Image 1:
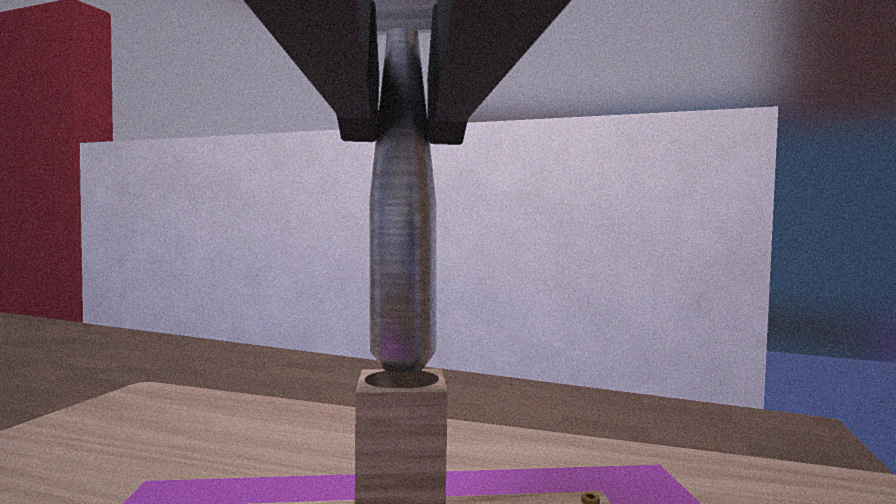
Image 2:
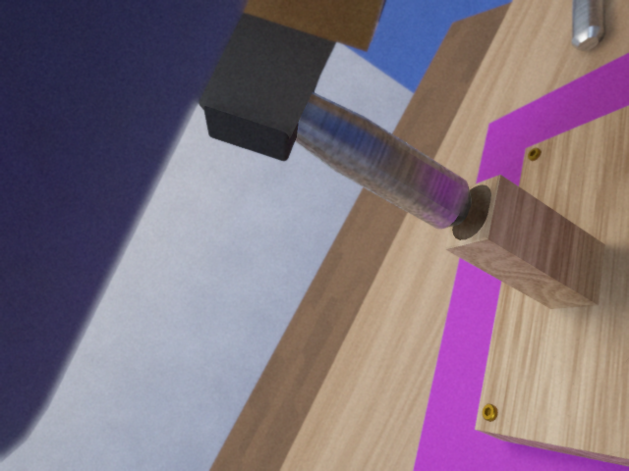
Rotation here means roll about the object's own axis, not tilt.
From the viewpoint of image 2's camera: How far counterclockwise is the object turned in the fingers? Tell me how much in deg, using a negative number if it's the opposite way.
-13
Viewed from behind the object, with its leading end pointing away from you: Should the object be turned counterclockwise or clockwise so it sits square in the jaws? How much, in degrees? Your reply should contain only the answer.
Counterclockwise, 13°
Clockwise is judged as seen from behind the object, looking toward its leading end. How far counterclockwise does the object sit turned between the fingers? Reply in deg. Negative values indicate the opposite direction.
-13
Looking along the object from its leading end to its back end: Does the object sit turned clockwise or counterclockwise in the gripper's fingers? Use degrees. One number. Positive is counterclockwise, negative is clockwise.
13
